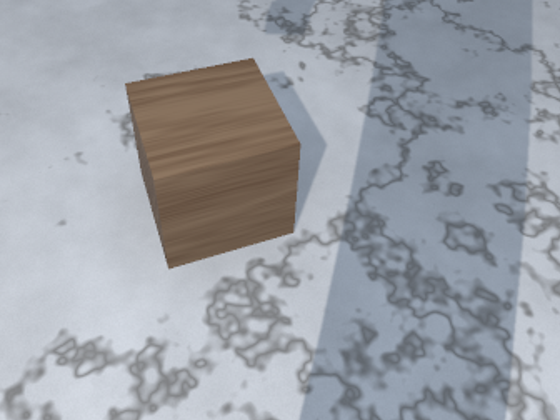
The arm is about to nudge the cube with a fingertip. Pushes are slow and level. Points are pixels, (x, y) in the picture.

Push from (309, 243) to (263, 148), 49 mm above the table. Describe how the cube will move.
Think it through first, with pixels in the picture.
In the picture, it goes mostly up.
The center of mass is at (212, 160). Projected to the push's height, it's at (210, 136).
The push's line passes right of the center of mass.
Pushing up, right of the center of mass, turns it counterclockwise.
Answer: It slides, and turns counterclockwise by about 20° (seen from above).
